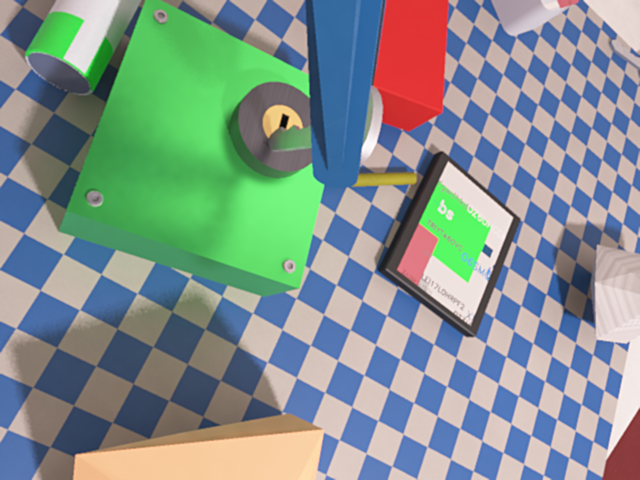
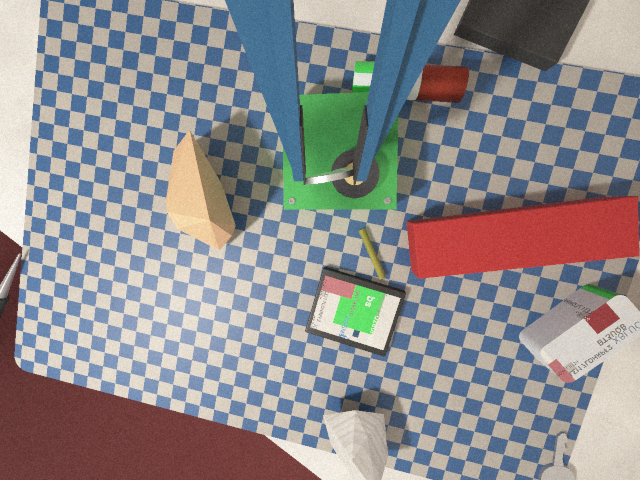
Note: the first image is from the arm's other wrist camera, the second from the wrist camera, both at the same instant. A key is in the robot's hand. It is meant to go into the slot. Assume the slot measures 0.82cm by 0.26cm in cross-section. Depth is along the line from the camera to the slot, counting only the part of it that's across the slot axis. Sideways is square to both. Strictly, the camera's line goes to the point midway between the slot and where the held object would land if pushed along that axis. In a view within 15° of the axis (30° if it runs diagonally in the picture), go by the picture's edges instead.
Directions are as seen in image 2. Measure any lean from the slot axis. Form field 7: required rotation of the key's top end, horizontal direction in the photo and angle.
Right, 10°
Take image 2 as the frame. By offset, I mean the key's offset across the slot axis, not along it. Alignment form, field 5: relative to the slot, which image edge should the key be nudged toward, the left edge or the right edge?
Right edge
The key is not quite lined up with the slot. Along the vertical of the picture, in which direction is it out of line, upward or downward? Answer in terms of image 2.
Upward
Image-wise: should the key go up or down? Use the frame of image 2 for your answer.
Down
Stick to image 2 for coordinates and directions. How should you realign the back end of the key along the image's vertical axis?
Tilt it up
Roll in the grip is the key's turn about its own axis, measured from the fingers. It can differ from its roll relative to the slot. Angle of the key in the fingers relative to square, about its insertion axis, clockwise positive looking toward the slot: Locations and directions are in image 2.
-11°
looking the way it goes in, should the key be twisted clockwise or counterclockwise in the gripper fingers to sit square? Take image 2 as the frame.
clockwise
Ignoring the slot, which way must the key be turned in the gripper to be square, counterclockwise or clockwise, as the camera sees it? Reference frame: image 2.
It must be turned clockwise in the gripper.
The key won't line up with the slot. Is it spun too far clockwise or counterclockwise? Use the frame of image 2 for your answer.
It's spun 9° too far counterclockwise.
